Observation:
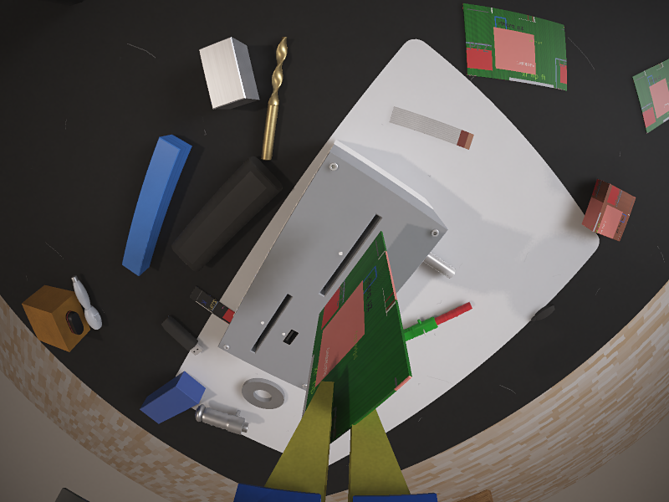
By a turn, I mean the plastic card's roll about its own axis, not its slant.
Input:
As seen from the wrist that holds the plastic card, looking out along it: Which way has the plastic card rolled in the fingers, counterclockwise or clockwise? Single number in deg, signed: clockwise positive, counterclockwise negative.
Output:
31
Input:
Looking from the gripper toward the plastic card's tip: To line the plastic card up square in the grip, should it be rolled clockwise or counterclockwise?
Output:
Counterclockwise
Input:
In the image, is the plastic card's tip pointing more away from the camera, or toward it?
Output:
Away
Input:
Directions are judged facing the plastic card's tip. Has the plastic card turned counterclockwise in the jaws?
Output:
Yes
